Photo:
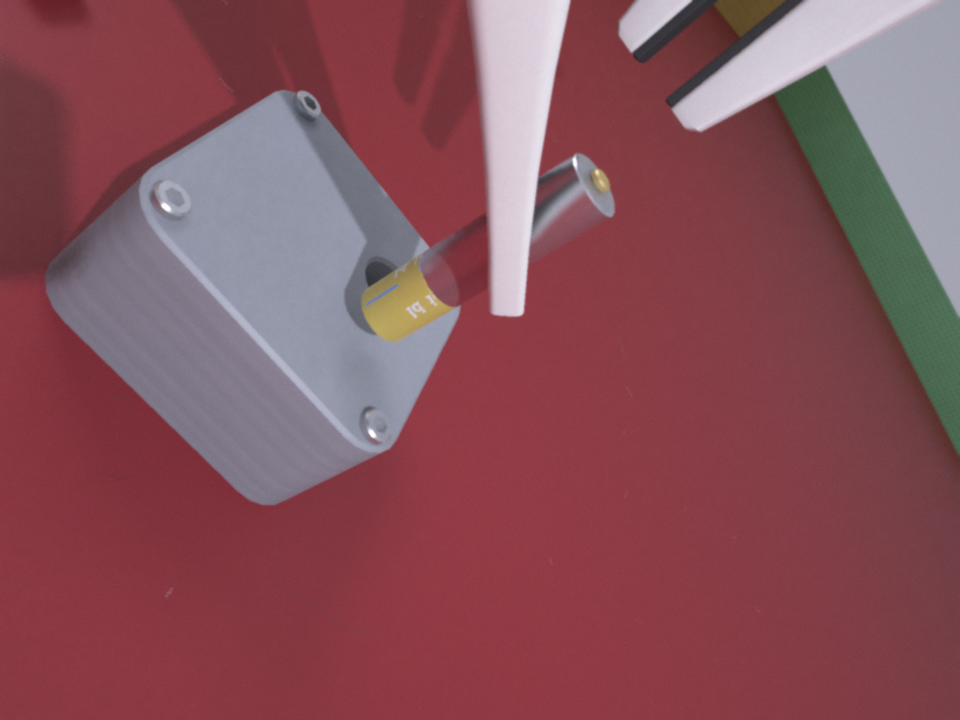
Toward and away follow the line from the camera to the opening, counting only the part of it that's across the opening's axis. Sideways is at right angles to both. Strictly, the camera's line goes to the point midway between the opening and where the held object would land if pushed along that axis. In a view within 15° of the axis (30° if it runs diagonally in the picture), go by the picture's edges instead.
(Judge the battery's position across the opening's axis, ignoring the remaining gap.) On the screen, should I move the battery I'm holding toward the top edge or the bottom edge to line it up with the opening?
top
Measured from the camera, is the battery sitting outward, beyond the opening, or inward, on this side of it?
Inward
